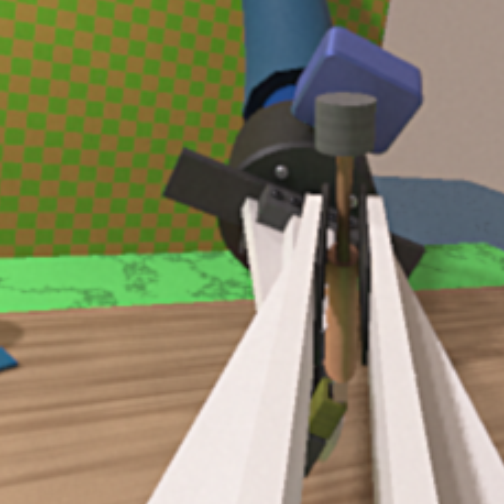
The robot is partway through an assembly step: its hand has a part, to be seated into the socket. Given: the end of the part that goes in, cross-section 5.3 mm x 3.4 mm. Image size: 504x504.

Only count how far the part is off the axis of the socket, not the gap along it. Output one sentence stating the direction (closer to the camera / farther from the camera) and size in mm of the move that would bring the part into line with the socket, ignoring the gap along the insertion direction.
Move it 3.6 mm farther from the camera.
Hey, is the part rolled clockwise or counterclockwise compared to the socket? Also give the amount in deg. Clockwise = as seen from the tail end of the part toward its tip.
Can't tell exactly from this view: probably between 24.0° clockwise and 17.0° counterclockwise. I'd look again from closer, or from another side.
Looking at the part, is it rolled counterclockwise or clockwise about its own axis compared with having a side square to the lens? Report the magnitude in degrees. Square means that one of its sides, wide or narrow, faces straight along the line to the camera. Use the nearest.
Can't tell exactly from this view: somewhere between 4.0° clockwise and 38.0° counterclockwise. A closer look or another angle would help.
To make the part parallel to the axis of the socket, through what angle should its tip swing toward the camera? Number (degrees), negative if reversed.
11.3
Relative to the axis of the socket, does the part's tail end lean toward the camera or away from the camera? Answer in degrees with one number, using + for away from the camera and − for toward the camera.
-11.3
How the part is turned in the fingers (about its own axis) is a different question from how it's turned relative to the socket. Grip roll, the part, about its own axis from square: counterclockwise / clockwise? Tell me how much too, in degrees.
Can't tell exactly from this view: probably between 2.0° clockwise and 39.0° counterclockwise. A closer look or another angle would help.
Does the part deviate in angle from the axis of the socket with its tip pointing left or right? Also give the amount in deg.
23.7° right
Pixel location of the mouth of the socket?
[335, 392]
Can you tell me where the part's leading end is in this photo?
[339, 394]
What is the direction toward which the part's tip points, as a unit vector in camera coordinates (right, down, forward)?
[-0.03, 0.96, 0.29]
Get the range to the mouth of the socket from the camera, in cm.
15.9 cm
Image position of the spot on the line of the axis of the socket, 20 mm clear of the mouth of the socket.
[372, 328]
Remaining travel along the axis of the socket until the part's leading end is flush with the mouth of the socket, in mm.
2.7 mm
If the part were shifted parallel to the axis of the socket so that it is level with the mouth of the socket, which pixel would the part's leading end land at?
[334, 402]
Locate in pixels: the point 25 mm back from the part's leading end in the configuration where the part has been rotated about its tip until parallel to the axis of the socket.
[388, 311]
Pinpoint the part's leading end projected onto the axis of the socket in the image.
[340, 384]
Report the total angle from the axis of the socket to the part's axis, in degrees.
26.1
